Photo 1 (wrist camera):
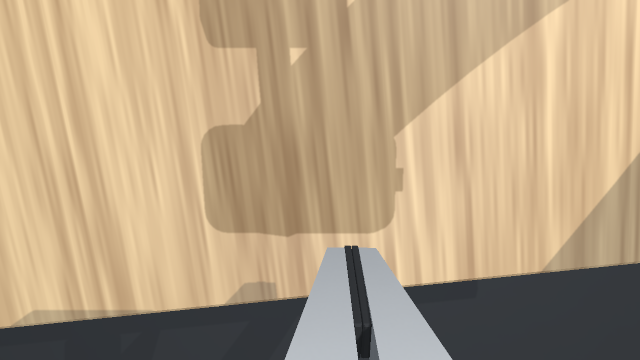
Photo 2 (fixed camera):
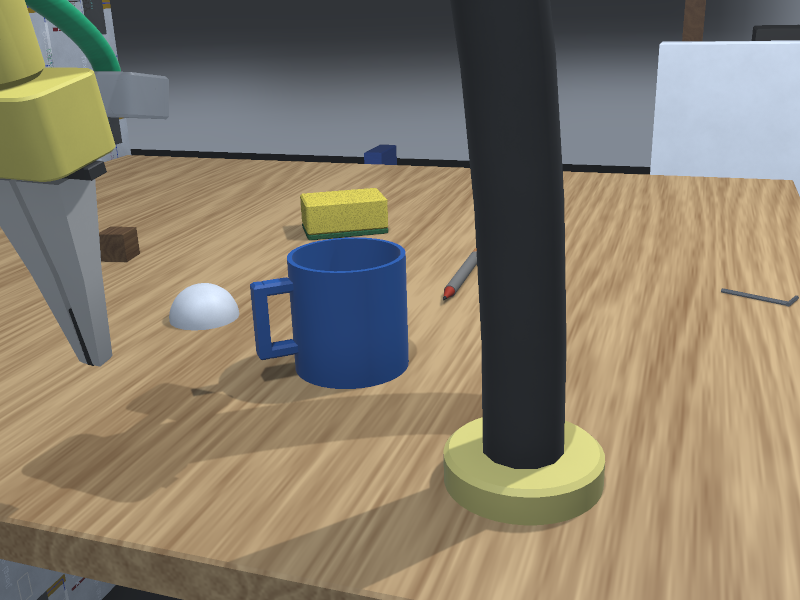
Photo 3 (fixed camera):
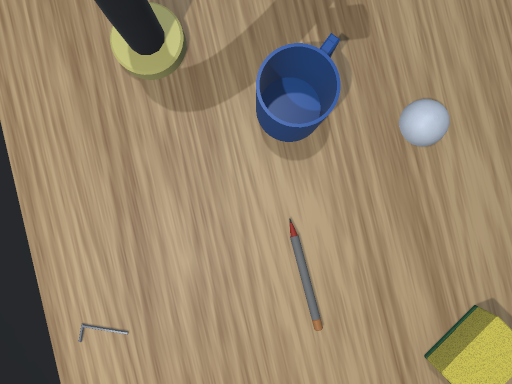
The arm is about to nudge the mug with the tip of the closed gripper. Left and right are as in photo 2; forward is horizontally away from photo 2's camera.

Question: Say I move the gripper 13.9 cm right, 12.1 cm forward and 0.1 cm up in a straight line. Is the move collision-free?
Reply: No.
